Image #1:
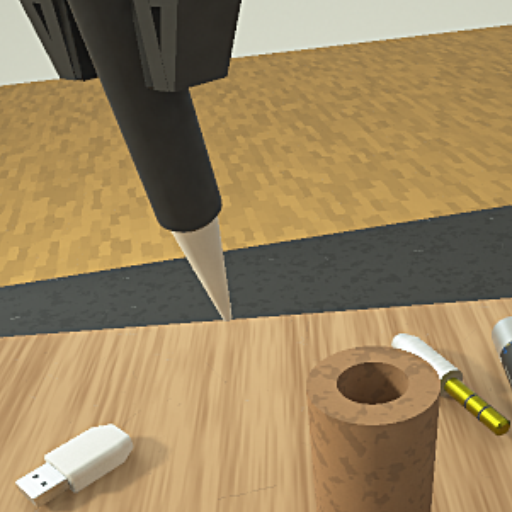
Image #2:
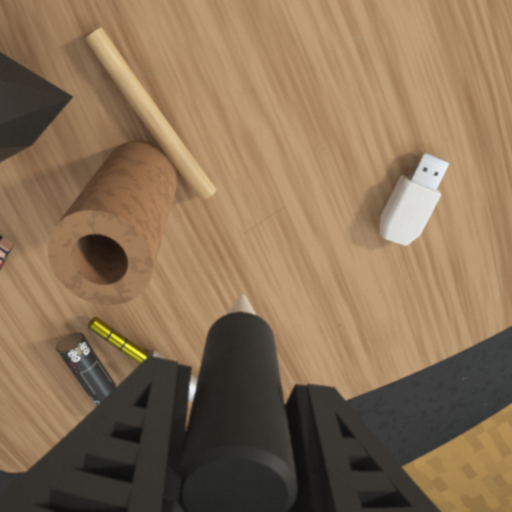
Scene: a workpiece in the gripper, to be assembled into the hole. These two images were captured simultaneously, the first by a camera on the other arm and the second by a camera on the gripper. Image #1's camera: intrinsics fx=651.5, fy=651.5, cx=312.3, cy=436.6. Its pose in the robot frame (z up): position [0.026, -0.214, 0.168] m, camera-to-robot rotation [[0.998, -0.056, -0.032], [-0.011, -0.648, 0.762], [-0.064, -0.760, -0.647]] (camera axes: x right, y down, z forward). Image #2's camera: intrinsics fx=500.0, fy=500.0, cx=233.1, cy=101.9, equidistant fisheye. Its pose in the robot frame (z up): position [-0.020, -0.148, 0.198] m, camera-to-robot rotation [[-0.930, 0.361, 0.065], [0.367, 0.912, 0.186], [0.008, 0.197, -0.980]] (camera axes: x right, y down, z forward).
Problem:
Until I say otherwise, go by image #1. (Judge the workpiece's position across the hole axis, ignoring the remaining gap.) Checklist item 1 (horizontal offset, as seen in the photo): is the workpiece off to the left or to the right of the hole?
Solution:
Left
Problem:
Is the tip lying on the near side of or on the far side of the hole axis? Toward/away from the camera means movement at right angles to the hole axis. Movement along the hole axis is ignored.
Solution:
Far side
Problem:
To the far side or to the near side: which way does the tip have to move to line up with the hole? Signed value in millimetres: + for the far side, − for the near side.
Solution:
-21
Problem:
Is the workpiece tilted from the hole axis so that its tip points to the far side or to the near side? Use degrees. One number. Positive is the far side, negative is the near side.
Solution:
16
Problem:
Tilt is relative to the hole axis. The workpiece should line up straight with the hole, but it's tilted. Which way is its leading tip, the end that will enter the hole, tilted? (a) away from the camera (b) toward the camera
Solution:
a
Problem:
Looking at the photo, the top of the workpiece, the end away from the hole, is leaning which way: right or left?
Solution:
left
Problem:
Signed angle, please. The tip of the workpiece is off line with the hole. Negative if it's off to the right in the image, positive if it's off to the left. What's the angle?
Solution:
-5°
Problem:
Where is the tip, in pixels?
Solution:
[227, 318]
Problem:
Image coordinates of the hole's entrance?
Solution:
[372, 382]
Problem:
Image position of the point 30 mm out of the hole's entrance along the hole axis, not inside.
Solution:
[372, 248]
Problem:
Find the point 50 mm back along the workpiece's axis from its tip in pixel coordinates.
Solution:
[154, 110]
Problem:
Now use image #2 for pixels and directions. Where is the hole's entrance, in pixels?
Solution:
[99, 260]
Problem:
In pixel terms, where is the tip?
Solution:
[241, 298]
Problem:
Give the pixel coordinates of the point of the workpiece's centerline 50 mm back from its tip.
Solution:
[238, 389]
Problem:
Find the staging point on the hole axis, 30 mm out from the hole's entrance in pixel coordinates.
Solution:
[66, 328]
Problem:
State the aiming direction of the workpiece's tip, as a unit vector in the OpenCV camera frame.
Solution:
[0.02, 0.10, 1.00]
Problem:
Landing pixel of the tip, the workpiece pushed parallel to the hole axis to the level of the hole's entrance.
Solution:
[241, 284]
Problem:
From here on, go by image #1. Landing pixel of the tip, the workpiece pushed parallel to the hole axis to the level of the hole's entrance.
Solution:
[231, 342]
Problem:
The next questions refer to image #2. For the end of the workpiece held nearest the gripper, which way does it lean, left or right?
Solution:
left
